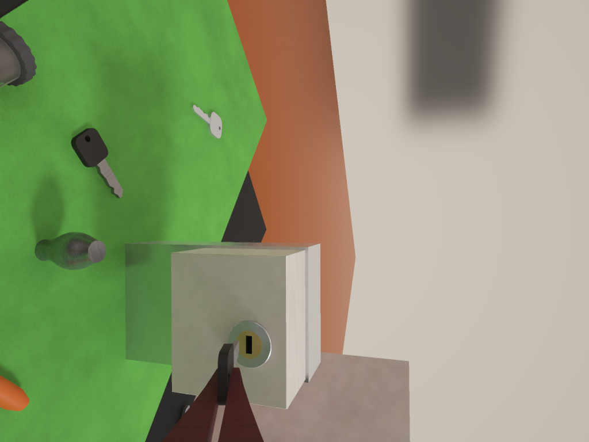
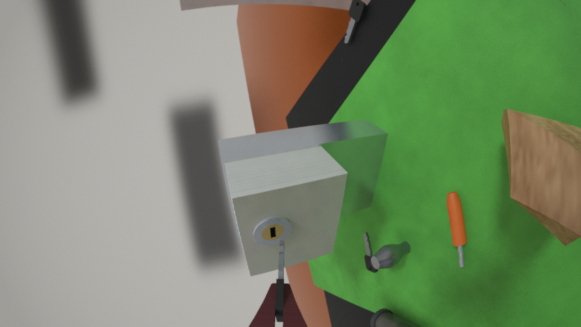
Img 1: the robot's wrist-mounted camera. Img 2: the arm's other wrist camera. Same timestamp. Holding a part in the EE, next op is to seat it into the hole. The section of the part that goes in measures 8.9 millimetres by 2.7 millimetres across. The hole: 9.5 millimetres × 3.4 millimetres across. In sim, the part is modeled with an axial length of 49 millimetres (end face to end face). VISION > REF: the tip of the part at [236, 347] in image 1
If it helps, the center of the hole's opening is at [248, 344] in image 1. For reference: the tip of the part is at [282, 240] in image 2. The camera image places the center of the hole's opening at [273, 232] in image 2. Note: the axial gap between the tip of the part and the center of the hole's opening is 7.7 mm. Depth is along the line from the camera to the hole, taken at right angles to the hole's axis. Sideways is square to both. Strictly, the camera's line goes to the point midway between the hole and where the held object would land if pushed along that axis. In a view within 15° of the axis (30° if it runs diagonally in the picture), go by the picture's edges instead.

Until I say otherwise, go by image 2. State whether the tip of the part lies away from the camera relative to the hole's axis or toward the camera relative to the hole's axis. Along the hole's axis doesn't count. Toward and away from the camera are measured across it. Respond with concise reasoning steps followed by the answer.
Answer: Image 2: leading end at [282, 240], hole at [273, 232]
Image 1: leading end at [236, 347], hole at [248, 344]
Let g be the gap along the axis, d the offset away from image 2's camera, and s the offset to the right in image 2
s ≈ 3.1 mm
In image 2 it looks 6.8 mm out along the axis: 0.77 g + 0.64 d - 0.01 s = 6.8
In image 1 it looks -2.7 mm across the axis (down is positive): -0.88 d - 0.47 s = -2.7
Solving: g = 7.7 mm, d = 1.4 mm
Final answer: Away
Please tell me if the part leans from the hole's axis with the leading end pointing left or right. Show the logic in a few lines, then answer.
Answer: Leading end at [282, 240]
30 mm back along its center line: [280, 286]
If it were straight, that would be at [299, 281]
The difference has a component of 19.6 px left
At about 1.9 px/mm, that's 19.6 / 1.9 = 10.3 mm
Its tail end leans asin(10.3 / 30) = 20° that way, so its leading end points right
Final answer: Right
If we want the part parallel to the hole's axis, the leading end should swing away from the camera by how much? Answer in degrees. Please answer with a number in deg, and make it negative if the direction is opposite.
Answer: 1
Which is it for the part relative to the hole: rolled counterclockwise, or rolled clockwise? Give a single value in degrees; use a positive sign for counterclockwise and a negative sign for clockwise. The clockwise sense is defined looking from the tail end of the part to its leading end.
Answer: 1
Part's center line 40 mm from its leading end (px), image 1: [225, 374]
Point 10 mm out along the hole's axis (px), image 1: [240, 351]
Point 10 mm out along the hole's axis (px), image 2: [277, 244]
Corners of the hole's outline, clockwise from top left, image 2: [269, 227], [275, 226], [275, 236], [270, 237]
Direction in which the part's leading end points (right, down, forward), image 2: [0.00, -0.60, 0.80]
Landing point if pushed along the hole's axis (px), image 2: [278, 231]
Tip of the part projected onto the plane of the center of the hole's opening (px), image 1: [243, 342]
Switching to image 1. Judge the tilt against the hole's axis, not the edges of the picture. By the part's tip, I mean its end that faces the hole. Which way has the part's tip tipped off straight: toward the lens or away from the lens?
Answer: Away from the lens, by 18°.
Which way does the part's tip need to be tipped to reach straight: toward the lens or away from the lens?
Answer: Toward the lens, by 18°.
